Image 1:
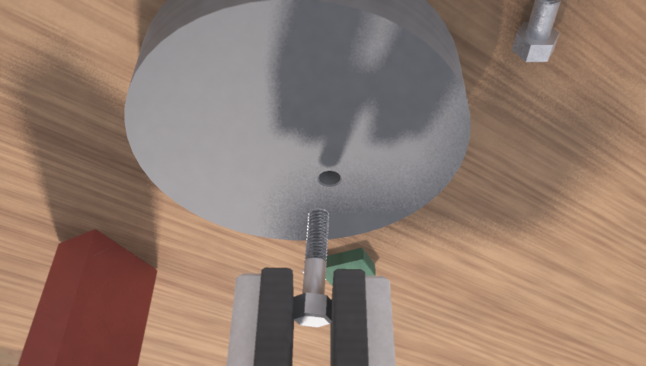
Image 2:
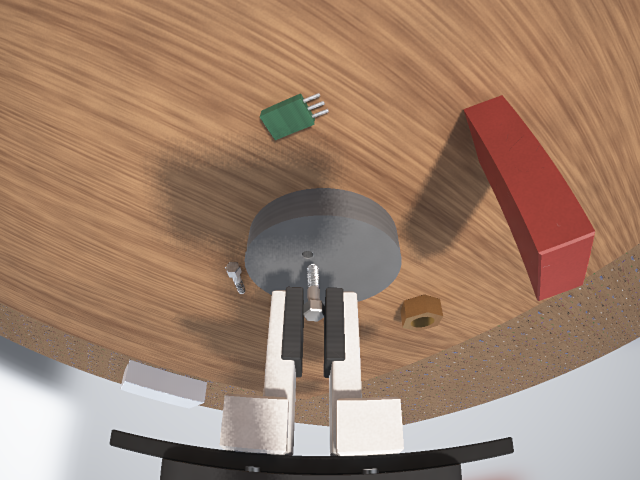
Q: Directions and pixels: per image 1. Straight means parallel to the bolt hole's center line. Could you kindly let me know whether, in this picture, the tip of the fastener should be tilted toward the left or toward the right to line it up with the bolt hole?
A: The tip should be tilted toward the left.
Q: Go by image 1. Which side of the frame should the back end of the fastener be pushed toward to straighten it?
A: Right
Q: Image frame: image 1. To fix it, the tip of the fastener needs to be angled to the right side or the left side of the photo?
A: It needs to be angled to the left side.
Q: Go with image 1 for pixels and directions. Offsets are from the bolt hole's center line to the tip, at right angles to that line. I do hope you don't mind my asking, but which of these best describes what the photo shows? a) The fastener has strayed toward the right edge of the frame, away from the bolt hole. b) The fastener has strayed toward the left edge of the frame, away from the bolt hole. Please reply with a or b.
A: b
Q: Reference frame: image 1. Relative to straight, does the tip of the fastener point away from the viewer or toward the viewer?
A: toward
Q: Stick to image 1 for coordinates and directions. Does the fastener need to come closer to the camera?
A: Yes.
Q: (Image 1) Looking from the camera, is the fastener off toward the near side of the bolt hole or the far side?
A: Far side
